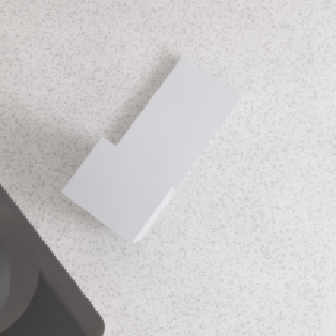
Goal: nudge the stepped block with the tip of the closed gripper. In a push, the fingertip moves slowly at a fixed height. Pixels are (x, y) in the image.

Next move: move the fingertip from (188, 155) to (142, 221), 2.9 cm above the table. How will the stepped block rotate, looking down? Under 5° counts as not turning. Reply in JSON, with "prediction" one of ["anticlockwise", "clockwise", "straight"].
{"prediction": "clockwise"}
